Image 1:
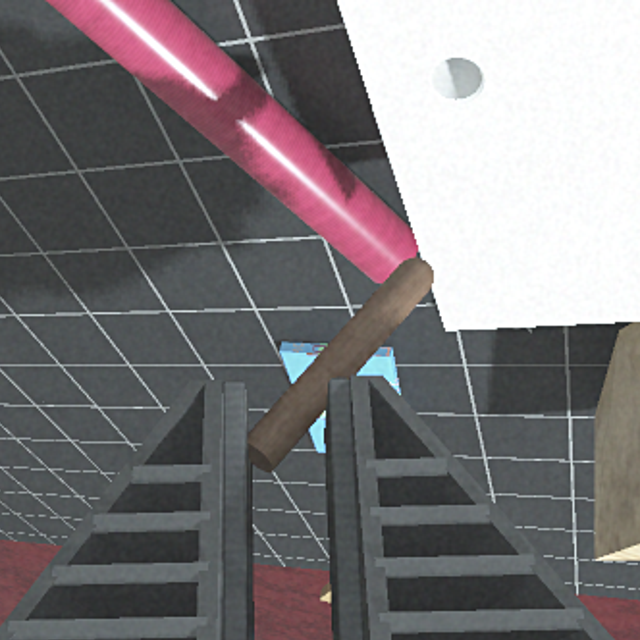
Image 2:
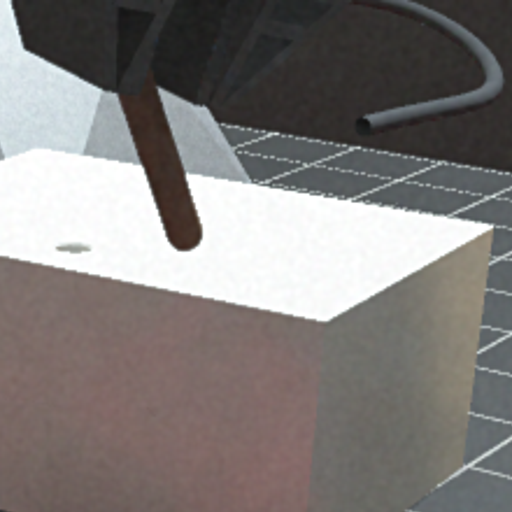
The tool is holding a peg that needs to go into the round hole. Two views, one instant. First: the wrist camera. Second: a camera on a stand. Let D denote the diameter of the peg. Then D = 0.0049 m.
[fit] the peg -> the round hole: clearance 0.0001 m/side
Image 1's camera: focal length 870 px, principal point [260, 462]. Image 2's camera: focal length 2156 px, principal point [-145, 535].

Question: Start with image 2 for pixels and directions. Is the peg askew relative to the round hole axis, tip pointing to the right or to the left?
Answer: Right
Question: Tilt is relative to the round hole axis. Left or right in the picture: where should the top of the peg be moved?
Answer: Right
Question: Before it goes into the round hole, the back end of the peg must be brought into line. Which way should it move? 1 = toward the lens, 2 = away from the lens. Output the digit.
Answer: 2
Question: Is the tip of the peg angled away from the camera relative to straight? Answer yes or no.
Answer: yes
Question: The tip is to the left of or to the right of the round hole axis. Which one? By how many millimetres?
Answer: 15.6 mm right
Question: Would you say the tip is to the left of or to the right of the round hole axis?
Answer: Right
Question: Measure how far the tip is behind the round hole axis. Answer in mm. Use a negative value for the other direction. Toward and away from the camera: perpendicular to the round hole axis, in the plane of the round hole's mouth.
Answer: -16.8
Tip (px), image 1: [425, 265]
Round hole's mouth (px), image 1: [455, 81]
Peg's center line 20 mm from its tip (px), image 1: [329, 373]
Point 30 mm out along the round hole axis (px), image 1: [415, 315]
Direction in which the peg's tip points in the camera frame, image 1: [0.62, -0.71, 0.34]
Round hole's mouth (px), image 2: [72, 247]
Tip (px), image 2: [189, 248]
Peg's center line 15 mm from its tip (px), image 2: [157, 152]
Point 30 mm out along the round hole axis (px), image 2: [83, 29]
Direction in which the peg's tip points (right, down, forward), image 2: [0.36, 0.73, 0.58]
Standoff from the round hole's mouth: 5.3 mm
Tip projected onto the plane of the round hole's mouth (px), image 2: [187, 287]
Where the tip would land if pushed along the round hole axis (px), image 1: [430, 232]
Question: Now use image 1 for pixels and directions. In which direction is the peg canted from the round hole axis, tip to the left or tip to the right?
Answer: Right
